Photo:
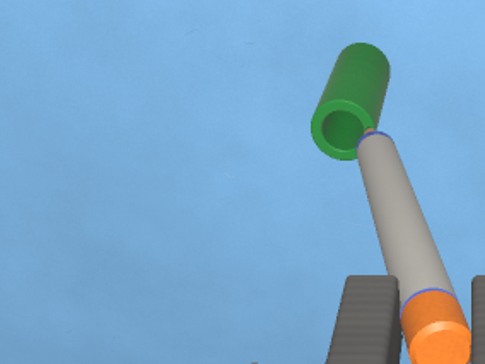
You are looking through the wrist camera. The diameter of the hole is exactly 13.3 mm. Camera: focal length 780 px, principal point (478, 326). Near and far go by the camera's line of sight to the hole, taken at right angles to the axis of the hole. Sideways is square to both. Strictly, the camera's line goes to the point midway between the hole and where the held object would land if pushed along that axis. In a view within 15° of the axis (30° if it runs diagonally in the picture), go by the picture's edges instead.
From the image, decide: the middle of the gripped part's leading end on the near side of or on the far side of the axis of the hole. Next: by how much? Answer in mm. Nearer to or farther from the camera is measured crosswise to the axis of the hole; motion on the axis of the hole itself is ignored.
near side, 11.5 mm
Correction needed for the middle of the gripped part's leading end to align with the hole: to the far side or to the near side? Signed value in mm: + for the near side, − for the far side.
-11.5
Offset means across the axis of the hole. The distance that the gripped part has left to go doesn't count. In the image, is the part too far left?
No
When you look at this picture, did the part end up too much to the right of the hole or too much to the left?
right
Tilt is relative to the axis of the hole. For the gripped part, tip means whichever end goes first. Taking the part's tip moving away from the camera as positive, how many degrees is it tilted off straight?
10°
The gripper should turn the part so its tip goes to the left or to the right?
So the tip goes to the right.
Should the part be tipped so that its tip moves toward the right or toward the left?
Its tip should move toward the right.
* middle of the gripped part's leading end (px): (368, 128)
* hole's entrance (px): (342, 131)
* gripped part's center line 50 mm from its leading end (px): (388, 189)
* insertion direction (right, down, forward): [0.00, -0.61, 0.79]
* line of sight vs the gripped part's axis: 17 deg
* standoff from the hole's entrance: 16.7 mm
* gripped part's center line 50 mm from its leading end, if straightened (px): (345, 212)
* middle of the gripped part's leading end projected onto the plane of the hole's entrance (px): (374, 106)
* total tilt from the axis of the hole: 14 deg
